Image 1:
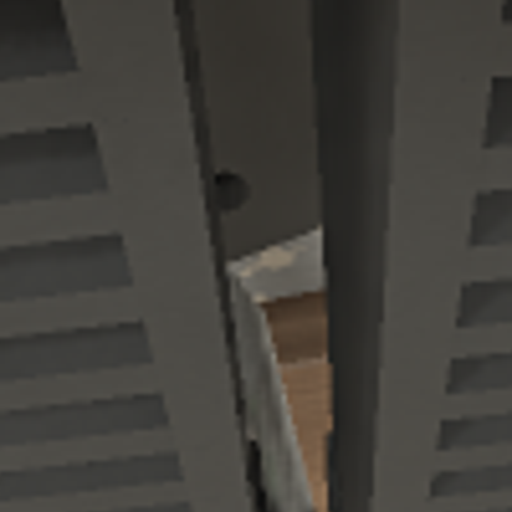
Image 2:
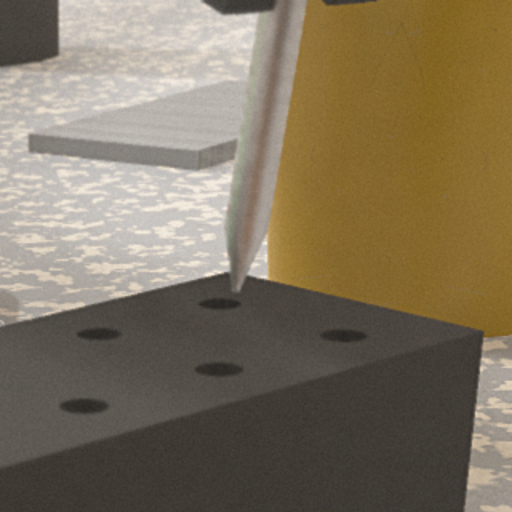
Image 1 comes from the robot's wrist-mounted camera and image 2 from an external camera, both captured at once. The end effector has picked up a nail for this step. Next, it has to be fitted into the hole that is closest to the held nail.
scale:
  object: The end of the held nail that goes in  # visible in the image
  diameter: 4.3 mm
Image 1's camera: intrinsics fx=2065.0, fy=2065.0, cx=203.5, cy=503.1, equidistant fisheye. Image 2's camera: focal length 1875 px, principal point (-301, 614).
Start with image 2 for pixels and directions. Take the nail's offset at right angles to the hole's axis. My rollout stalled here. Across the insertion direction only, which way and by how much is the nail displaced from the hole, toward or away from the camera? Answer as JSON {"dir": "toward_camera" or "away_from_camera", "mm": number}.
{"dir": "toward_camera", "mm": 2.6}
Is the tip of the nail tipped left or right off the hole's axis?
Left
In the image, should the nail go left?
Yes
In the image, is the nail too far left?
No
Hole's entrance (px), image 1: (223, 192)
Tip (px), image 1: (231, 274)
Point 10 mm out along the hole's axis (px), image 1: (230, 257)
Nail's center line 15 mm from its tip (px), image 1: (259, 385)
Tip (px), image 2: (235, 291)
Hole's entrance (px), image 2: (219, 369)
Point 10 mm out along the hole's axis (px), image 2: (224, 276)
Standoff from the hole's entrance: 9.1 mm
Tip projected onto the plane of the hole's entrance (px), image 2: (230, 377)
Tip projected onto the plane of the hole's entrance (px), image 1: (225, 214)
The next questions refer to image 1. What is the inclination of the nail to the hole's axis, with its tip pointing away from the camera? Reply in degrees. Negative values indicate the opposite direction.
-3
